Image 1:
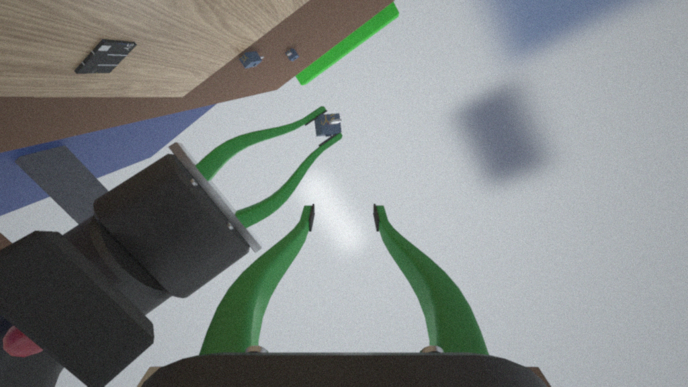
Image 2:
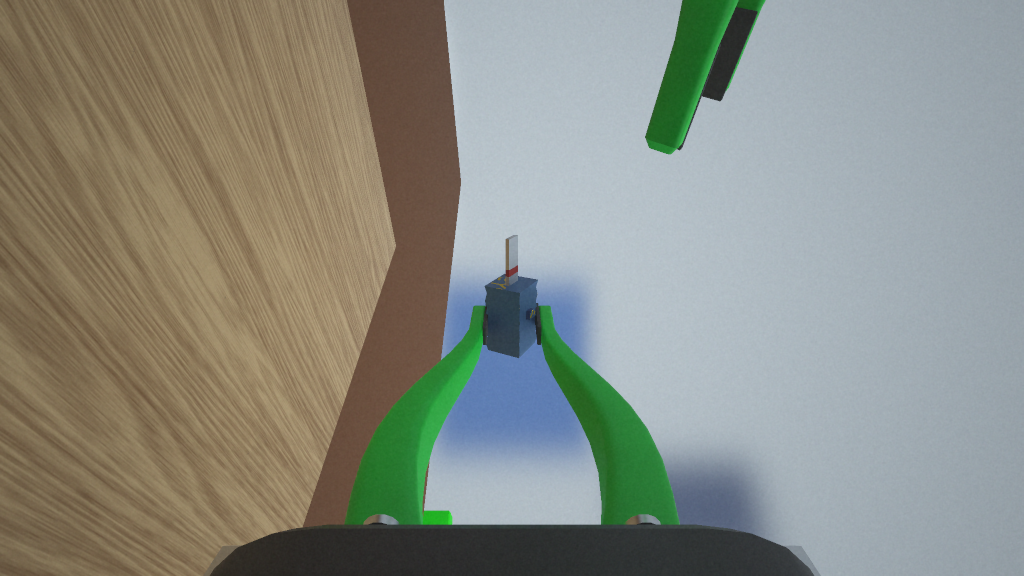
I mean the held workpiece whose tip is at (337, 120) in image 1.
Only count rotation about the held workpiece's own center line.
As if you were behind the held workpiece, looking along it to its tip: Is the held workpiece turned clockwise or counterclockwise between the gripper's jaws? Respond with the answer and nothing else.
counterclockwise

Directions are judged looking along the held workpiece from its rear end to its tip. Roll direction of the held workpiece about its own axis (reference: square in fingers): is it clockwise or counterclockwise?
counterclockwise
